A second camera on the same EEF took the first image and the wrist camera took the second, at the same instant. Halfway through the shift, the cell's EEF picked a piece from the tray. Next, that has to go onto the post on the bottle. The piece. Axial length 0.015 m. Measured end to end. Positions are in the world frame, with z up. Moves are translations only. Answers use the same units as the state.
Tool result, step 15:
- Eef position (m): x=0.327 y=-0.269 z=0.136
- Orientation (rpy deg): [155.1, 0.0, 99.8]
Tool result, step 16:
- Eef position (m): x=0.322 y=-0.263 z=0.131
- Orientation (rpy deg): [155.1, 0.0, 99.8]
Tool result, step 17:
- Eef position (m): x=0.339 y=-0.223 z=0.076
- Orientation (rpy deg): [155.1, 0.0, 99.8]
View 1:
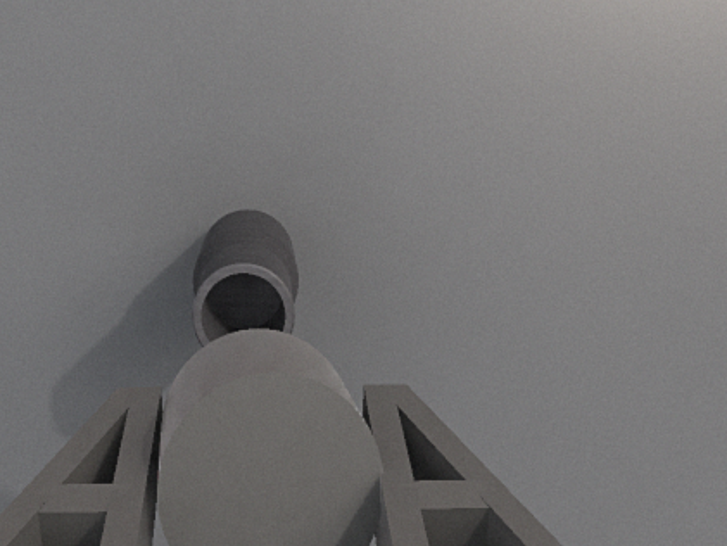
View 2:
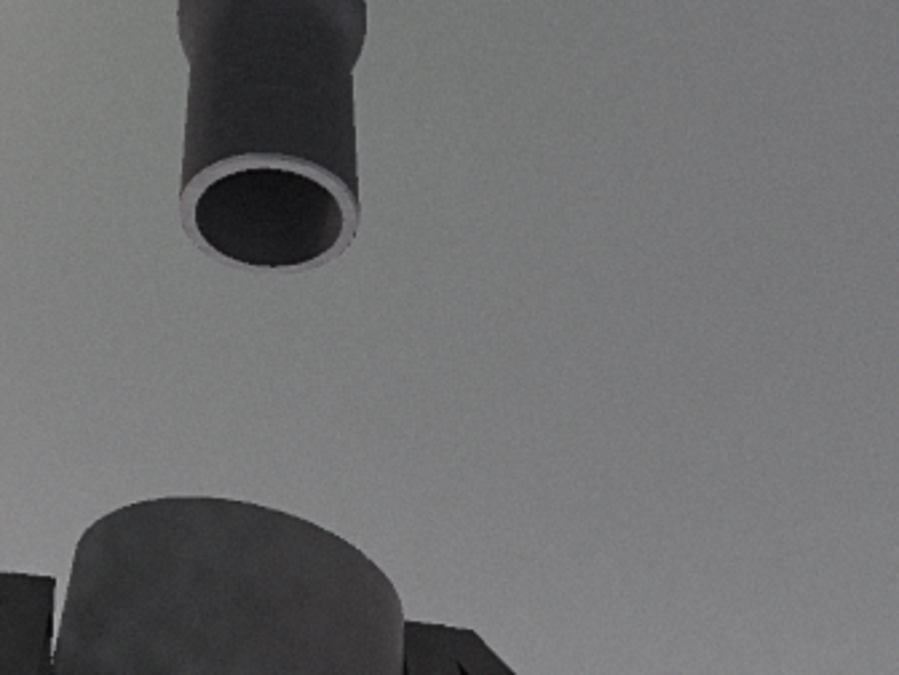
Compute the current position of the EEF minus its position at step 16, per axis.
x=0.017 y=0.040 z=-0.055
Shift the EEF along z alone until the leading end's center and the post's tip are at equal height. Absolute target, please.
x=0.339 y=-0.223 z=0.045
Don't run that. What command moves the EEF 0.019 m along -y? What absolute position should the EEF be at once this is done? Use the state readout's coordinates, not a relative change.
x=0.339 y=-0.242 z=0.076
